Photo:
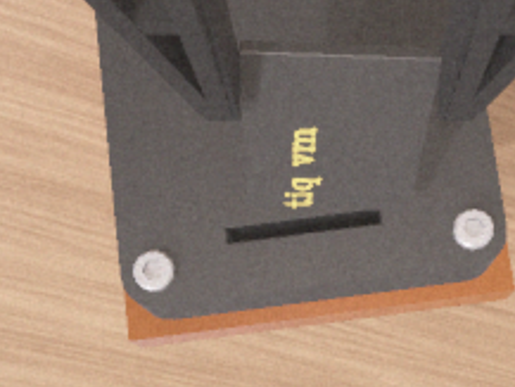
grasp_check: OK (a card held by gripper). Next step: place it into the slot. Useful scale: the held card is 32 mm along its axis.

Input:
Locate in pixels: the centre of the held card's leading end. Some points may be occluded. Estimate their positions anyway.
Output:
[327, 204]
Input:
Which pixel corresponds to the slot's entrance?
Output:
[304, 225]
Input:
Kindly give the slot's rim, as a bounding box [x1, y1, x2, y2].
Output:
[226, 207, 381, 242]
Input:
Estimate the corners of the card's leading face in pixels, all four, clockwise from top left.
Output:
[246, 195], [407, 200], [408, 212], [246, 207]
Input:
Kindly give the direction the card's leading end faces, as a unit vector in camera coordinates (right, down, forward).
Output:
[-0.06, 0.48, 0.88]
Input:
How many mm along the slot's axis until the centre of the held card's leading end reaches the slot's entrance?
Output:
Hard to tell when looking along the axis: probably 0 to 13 mm. A side view would help.
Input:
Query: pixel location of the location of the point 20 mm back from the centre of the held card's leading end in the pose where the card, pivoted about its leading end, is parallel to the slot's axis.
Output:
[325, 161]
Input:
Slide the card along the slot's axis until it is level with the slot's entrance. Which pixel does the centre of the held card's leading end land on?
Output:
[328, 218]
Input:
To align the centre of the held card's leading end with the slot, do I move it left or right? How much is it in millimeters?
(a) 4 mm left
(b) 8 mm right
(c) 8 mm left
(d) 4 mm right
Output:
a
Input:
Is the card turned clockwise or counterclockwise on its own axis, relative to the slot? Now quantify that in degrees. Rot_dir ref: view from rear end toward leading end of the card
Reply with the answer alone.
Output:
8° clockwise
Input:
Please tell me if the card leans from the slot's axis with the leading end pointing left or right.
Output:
left
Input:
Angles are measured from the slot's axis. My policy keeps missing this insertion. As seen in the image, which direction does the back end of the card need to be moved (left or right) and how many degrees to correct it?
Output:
Left, 4 degrees
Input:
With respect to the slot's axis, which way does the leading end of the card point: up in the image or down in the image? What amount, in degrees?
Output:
19° down
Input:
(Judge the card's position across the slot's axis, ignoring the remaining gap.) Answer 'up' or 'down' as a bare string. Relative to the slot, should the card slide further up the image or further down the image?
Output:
down
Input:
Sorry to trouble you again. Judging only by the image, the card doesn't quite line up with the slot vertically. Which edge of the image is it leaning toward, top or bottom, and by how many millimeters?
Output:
Top, 1 mm
